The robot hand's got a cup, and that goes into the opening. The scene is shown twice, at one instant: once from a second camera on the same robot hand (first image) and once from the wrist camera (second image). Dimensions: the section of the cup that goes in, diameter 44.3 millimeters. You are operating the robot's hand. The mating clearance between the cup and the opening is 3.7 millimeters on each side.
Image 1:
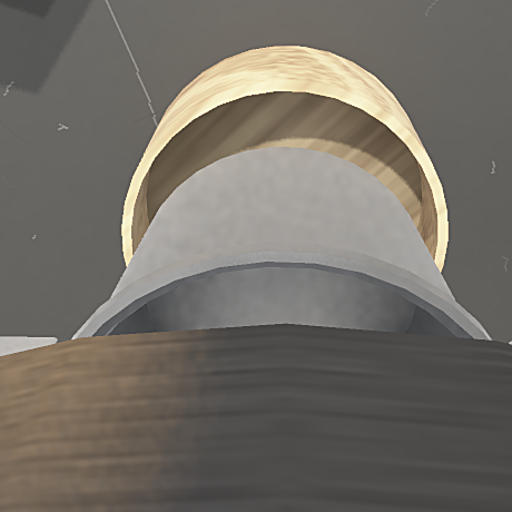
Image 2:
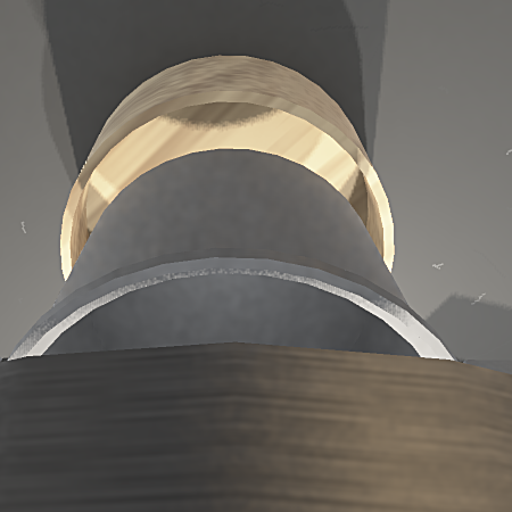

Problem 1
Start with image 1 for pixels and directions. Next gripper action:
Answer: It's lined up and straight, so push it straight in.
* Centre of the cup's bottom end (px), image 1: (280, 287)
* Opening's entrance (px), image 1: (282, 247)
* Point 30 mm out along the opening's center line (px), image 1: (283, 340)
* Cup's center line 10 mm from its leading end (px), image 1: (279, 319)
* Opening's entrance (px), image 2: (225, 261)
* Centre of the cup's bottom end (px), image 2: (227, 294)
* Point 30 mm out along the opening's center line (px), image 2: (224, 357)
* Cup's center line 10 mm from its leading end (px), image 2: (227, 327)
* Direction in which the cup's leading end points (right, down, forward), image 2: [0.05, -0.54, 0.84]
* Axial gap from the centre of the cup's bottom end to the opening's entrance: 13.3 mm
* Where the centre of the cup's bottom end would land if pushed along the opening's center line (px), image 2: (227, 257)
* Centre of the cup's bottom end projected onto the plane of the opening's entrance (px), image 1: (280, 251)

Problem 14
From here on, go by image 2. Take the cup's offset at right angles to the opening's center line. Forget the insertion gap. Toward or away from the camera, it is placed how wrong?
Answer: Too much toward the camera

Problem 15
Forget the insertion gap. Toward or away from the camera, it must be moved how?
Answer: Away from the camera

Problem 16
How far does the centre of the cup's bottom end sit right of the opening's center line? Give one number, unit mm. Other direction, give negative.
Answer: 0.4
